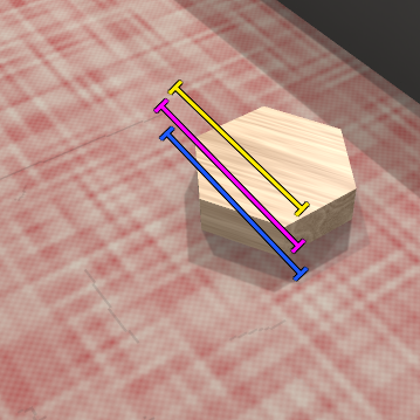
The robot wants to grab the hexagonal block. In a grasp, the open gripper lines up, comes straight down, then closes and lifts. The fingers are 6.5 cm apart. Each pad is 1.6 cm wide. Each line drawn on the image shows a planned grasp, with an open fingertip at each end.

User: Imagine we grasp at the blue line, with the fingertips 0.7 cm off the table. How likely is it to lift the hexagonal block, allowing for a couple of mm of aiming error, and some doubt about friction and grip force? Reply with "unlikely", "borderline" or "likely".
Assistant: likely
